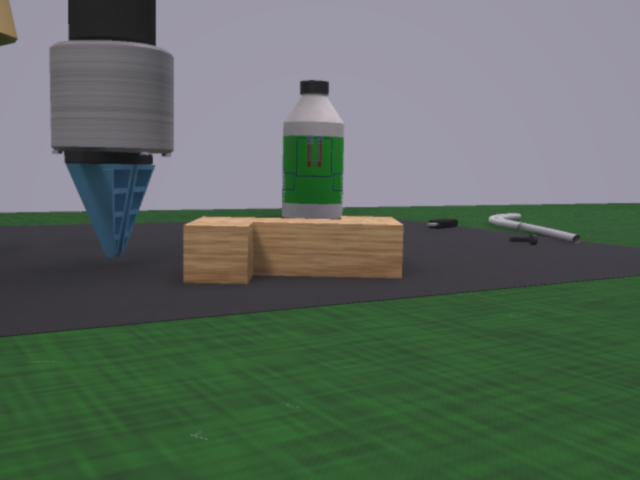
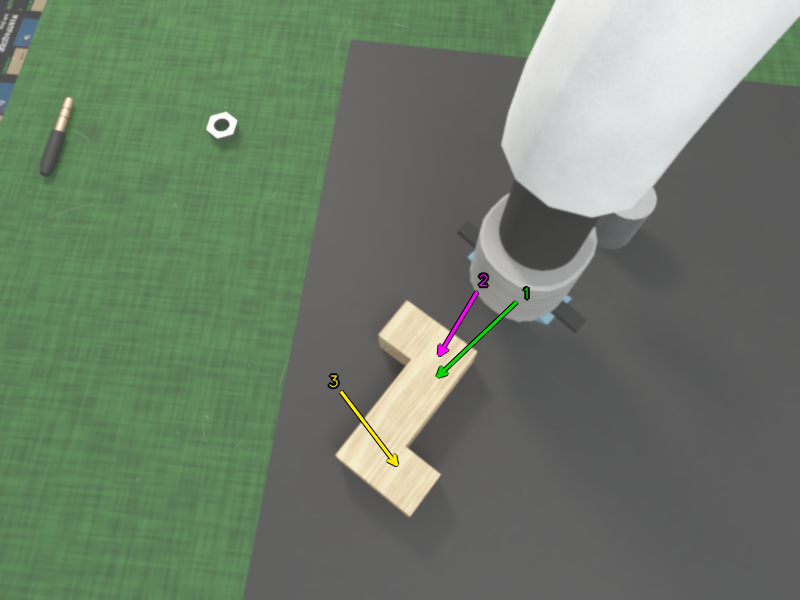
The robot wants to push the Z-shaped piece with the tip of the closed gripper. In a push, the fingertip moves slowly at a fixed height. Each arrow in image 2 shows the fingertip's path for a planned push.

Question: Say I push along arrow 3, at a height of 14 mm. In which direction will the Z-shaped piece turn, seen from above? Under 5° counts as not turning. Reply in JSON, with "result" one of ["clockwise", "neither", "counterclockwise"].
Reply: {"result": "counterclockwise"}

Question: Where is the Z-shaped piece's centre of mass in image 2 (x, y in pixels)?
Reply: [408, 406]
